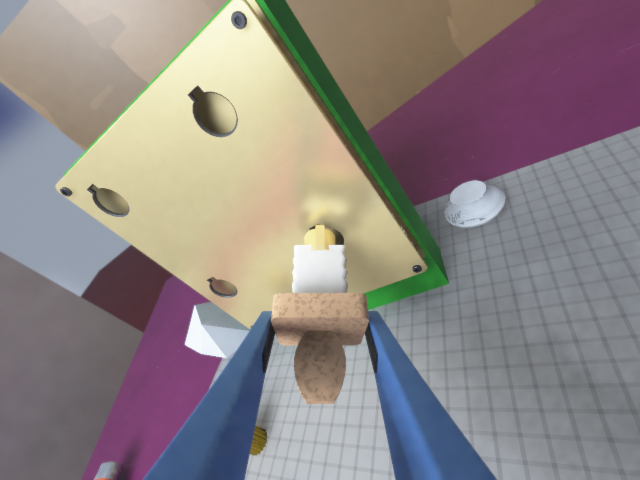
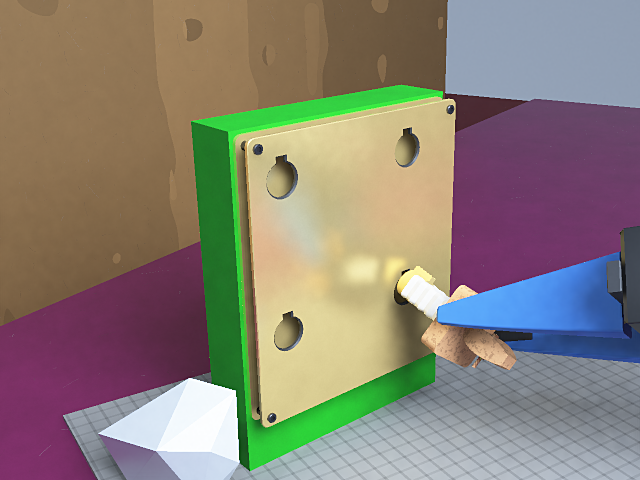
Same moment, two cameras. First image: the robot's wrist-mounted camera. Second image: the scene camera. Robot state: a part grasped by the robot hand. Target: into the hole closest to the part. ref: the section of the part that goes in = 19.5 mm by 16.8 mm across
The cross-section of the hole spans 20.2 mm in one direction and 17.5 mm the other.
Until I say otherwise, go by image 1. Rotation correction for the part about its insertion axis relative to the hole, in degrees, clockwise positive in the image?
-36

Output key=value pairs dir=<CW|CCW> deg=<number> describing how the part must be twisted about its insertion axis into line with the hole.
dir=CCW deg=36

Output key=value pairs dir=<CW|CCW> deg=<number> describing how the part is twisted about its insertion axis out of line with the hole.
dir=CW deg=36

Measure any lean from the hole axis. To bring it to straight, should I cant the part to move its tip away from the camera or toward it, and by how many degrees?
Tip away from the camera, 13°

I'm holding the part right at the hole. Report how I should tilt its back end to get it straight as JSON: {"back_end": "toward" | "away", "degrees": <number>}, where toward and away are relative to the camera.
{"back_end": "toward", "degrees": 13}

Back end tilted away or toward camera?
away

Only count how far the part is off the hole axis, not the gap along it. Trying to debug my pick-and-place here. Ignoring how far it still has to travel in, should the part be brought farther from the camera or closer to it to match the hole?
Farther

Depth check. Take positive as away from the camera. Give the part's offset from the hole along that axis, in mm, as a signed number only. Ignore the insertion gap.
-4

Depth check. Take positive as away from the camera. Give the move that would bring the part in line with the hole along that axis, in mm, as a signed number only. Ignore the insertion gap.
+4

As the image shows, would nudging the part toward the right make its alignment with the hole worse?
No

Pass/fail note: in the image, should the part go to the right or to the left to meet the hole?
To the right

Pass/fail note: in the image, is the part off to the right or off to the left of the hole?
Off to the left

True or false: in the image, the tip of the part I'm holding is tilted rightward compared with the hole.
False
